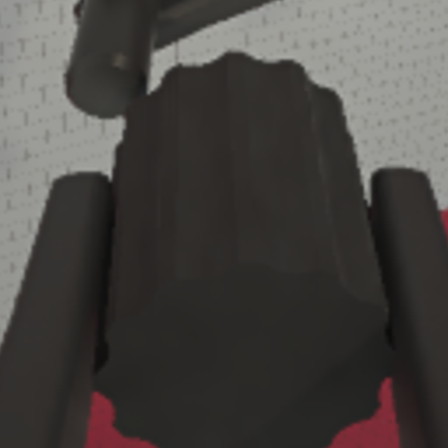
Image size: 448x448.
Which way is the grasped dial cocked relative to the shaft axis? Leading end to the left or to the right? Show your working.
Leading end at [234, 145]
20 mm back along its center line: [247, 347]
If it were straight, that would be at [234, 348]
The difference has a component of 12.8 px to the right
At about 12.35 px/mm, that's 12.8 / 12.35 = 1.0 mm
Its rear end leans asin(1.0 / 20) = 3° that way, so its leading end points to the left
Final answer: Left
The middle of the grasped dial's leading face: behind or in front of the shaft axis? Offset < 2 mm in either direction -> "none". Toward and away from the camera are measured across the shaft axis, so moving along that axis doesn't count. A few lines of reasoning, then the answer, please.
Leading end at [234, 145], shaft at [105, 92]
Gap along the axis ≈ 3.3 mm
Pushed straight on, it lands at [234, 120]
Its miss has a component of 19.6 px away from the viewer
Scale that way ≈ 7.42 px/mm
Offset = 19.6 / 7.42 = 2.6 mm
Final answer: Behind
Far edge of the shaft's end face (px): [103, 118]
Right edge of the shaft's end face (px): [139, 94]
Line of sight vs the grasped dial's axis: 47°
